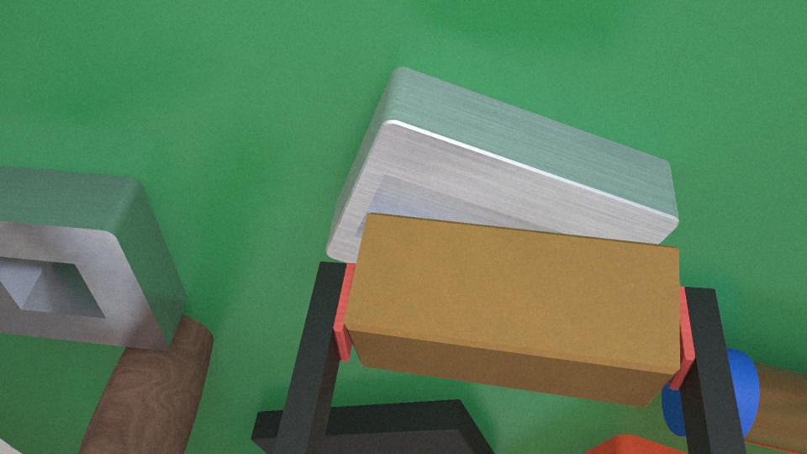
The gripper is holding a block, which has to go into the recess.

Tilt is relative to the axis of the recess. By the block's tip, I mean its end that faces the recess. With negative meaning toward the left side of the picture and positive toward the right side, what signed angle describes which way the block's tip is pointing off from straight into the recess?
+4°
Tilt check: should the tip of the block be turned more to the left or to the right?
left
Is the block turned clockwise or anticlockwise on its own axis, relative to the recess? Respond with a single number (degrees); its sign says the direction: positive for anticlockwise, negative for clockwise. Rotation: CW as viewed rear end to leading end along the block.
22
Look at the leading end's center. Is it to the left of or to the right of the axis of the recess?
Right
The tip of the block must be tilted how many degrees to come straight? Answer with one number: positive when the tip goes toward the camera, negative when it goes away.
-13°
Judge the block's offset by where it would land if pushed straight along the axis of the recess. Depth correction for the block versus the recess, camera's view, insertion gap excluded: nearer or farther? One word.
farther
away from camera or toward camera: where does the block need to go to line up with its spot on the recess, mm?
away from camera, 25.2 mm
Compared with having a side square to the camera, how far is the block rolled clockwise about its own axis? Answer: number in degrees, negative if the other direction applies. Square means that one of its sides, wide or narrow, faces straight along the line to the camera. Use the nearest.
1
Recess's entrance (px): x=478, y=241
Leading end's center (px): x=514, y=254
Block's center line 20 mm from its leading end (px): x=503, y=355
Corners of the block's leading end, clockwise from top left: x=372, y=212, x=672, y=245, x=646, y=293, x=384, y=261
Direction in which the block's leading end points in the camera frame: [0.17, -0.88, 0.45]
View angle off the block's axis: 64°
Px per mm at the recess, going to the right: 4.2
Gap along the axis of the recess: 23.0 mm
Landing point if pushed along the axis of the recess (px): x=516, y=168
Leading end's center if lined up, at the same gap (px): x=473, y=323
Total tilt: 13°
